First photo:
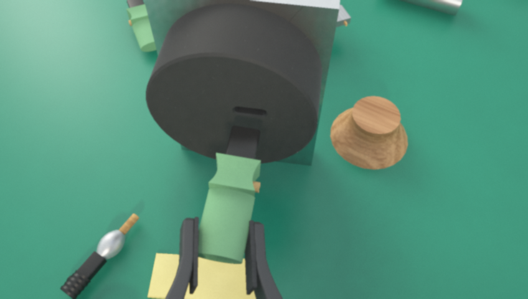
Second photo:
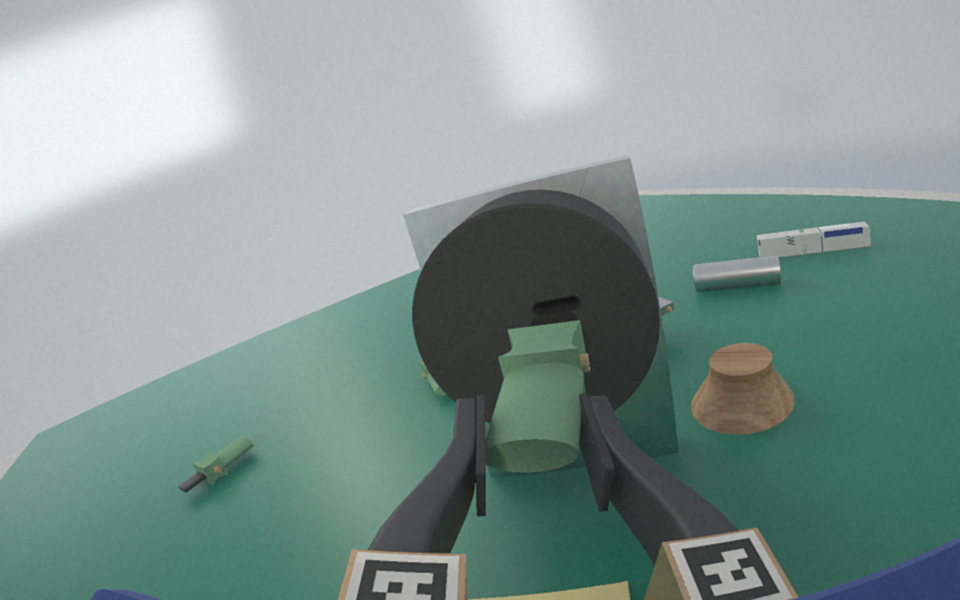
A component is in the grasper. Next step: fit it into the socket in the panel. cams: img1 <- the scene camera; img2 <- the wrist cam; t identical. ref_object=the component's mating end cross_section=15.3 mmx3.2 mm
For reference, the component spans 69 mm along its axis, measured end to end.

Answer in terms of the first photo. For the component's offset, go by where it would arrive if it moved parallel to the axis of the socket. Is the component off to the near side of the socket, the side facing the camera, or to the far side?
near
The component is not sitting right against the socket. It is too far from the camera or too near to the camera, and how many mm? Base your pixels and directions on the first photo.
Too near to the camera, by 0.8 mm.
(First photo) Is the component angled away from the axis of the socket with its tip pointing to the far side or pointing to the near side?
near side
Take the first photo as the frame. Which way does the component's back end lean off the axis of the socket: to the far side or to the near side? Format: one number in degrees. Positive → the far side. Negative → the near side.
4
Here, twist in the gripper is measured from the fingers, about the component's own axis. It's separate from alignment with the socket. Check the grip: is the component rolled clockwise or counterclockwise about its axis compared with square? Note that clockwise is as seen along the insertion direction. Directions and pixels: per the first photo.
counterclockwise
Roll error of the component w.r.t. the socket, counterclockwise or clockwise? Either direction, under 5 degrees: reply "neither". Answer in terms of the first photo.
neither
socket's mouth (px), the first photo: (249, 112)
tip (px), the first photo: (246, 129)
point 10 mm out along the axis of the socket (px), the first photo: (246, 126)
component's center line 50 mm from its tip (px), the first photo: (226, 218)
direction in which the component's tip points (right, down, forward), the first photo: [0.17, -0.85, 0.50]
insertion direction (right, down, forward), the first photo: [0.14, -0.82, 0.55]
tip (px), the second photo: (553, 318)
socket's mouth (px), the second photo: (556, 307)
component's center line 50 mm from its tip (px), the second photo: (538, 405)
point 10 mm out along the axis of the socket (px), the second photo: (554, 318)
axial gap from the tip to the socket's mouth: 0.0121 m
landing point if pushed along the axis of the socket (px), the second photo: (556, 305)
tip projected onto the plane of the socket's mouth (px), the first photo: (249, 111)
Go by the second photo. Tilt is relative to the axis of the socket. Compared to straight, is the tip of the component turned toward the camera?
Yes
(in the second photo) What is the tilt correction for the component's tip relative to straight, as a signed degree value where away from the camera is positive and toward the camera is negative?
+4°
